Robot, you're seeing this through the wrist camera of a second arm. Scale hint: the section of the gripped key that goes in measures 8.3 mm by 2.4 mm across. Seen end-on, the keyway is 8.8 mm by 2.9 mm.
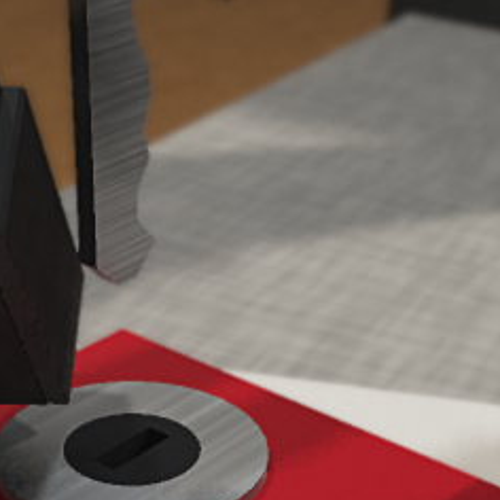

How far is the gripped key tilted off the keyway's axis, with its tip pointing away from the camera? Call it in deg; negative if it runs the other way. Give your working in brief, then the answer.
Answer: If it were straight, the gripped key would be seen about 64° from end-on
It's seen about 63° from end-on
Its back end leans 64 - 63 = 1° nearer to the camera, so its tip points further from the camera
Final answer: 1
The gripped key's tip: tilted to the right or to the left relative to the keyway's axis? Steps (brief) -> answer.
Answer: Tip at (119, 277)
20 mm back along its center line: (112, 84)
If it were straight, that would be at (118, 81)
The difference has a component of 5.9 px to the left
At about 11.0 px/mm, that's 5.9 / 11.0 = 0.5 mm
Its back end leans asin(0.5 / 20) = 1° that way, so its tip points to the right
Final answer: right
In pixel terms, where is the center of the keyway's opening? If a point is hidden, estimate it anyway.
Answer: (132, 448)
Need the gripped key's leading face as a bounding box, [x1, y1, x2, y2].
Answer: [101, 269, 136, 285]
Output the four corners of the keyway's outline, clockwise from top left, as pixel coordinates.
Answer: (92, 460), (149, 427), (170, 436), (113, 470)
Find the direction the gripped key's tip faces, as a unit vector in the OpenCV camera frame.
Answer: [-0.05, 0.86, 0.50]
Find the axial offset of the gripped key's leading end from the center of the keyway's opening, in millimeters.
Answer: 19.8 mm
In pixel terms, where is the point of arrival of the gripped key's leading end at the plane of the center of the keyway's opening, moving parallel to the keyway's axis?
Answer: (119, 448)
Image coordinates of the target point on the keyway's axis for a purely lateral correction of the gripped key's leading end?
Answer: (133, 277)
